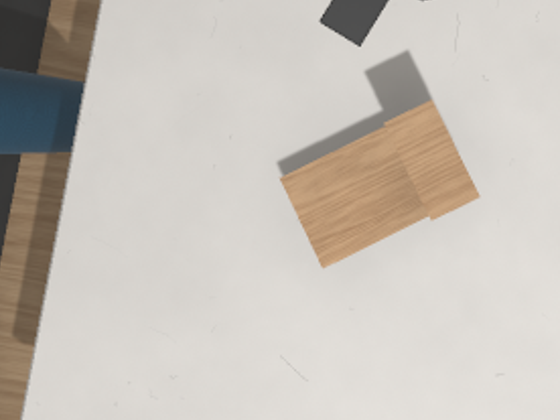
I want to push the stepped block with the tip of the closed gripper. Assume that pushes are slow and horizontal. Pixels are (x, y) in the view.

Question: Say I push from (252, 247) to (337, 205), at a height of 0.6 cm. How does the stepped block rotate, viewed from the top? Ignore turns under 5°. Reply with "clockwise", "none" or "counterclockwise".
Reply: none

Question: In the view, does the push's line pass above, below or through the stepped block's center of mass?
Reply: Through it

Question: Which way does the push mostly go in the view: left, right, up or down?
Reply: right
